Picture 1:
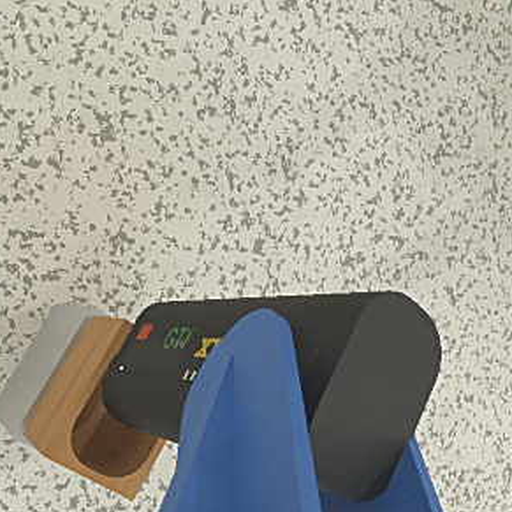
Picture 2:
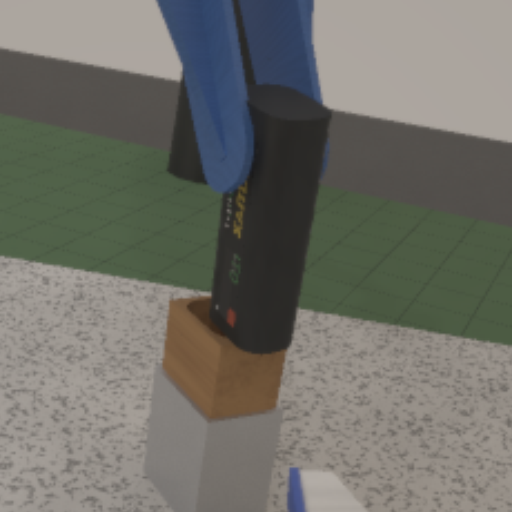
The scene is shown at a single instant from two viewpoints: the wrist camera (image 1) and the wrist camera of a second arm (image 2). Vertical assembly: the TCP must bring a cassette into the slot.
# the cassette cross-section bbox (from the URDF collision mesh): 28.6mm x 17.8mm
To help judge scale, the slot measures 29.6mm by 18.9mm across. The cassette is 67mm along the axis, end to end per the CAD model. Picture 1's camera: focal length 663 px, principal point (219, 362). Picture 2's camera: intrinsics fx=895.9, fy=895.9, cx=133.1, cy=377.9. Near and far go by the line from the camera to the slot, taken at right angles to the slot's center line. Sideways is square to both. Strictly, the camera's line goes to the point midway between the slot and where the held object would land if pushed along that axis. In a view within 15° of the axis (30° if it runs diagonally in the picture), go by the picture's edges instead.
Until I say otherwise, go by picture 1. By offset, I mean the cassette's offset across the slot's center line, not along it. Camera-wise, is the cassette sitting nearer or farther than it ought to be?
farther
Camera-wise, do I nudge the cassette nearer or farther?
nearer
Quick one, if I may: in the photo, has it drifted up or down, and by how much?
Up, 11.3 mm
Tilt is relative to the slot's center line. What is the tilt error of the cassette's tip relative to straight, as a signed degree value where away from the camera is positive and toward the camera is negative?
-5.3°
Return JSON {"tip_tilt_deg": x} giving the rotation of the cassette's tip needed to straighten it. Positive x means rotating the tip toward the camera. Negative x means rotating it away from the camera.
{"tip_tilt_deg": -5.3}
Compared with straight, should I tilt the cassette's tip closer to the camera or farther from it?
Farther from the camera.
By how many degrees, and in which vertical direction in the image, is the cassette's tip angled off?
4.3° down
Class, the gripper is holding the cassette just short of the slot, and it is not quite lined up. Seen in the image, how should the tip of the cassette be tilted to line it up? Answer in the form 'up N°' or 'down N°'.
up 4.3°
